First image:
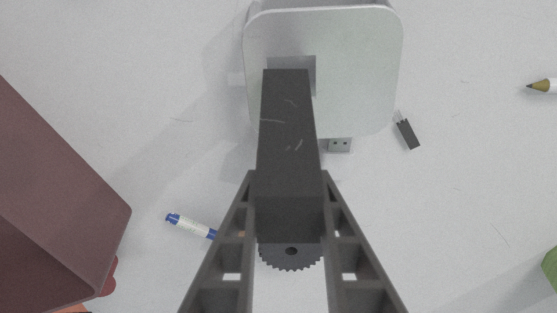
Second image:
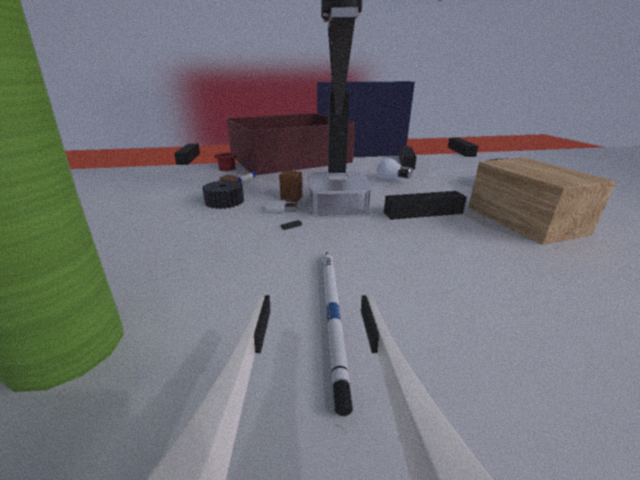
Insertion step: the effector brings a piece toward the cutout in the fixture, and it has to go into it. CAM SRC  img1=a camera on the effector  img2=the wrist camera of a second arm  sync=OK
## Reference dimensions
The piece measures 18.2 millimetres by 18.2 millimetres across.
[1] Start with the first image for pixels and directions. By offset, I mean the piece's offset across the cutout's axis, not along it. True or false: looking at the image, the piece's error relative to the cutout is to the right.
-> False

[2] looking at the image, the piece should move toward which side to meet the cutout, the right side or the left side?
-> the right side

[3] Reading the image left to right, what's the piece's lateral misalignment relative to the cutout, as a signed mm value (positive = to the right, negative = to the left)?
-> -3.0 mm

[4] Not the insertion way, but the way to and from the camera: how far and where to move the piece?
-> 1.5 mm closer to the camera

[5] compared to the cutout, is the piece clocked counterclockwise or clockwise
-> clockwise
